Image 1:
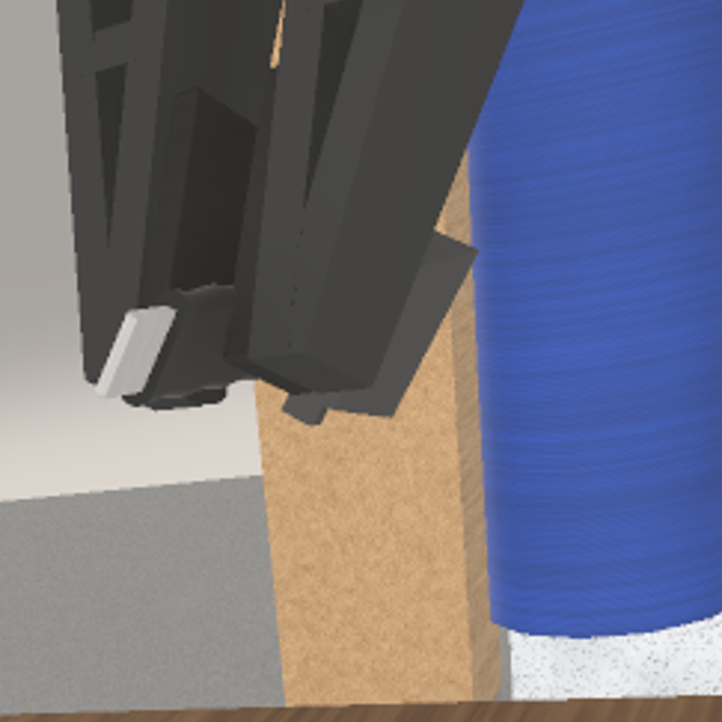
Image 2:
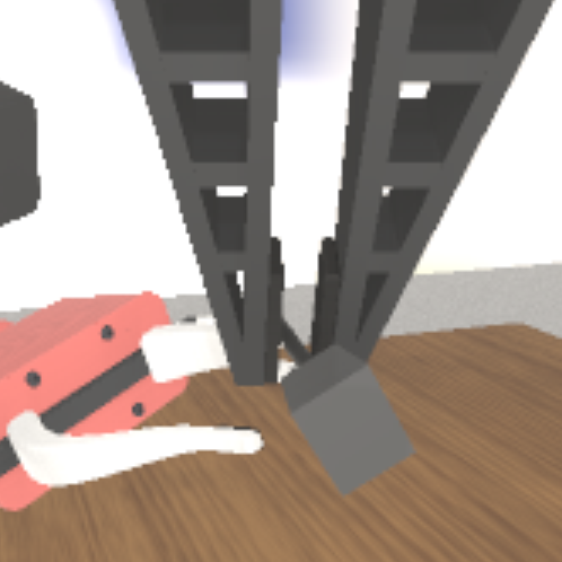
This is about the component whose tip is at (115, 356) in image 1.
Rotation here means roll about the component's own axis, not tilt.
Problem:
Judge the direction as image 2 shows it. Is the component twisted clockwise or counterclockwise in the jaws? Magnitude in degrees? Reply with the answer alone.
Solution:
31° counterclockwise
